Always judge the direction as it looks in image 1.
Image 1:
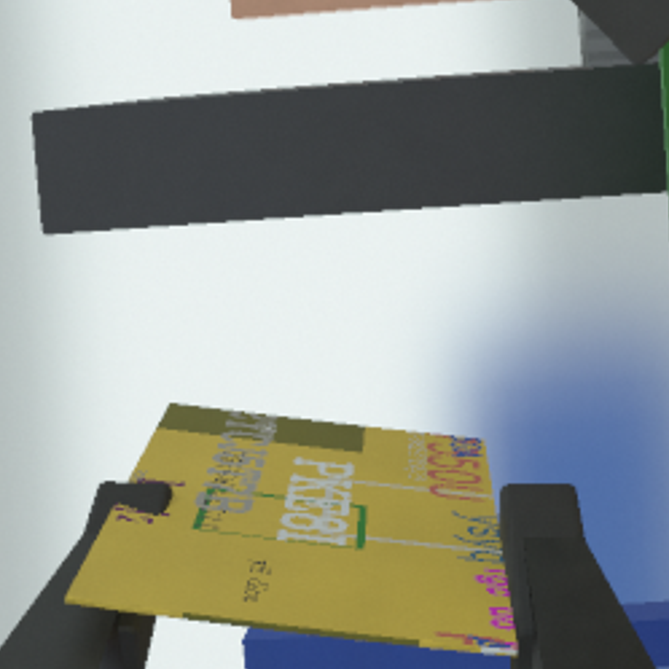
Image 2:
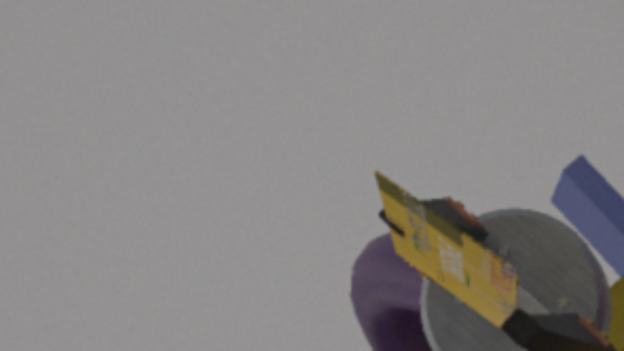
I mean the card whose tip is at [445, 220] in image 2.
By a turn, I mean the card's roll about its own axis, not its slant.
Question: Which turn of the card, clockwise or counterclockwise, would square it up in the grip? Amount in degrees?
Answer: Counterclockwise, 7°
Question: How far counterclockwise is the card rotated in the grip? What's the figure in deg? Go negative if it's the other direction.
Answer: -7
